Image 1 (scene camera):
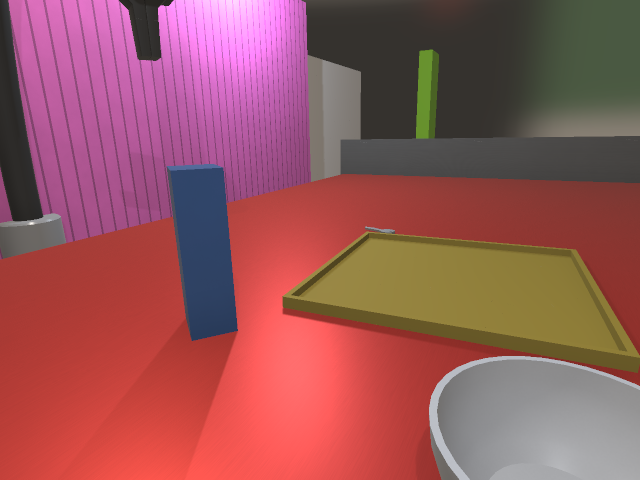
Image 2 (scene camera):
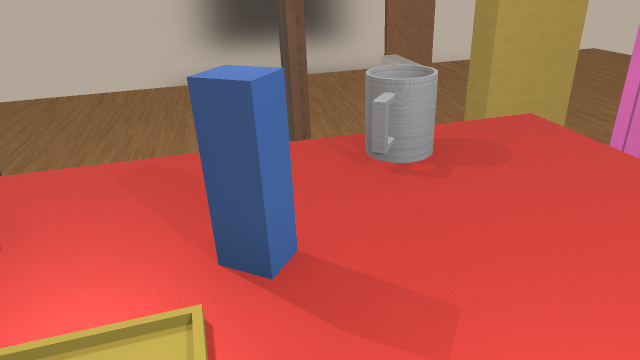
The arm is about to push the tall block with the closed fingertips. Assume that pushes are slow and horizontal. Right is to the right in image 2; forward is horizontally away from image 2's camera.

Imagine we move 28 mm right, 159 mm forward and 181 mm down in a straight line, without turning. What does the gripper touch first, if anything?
The mug
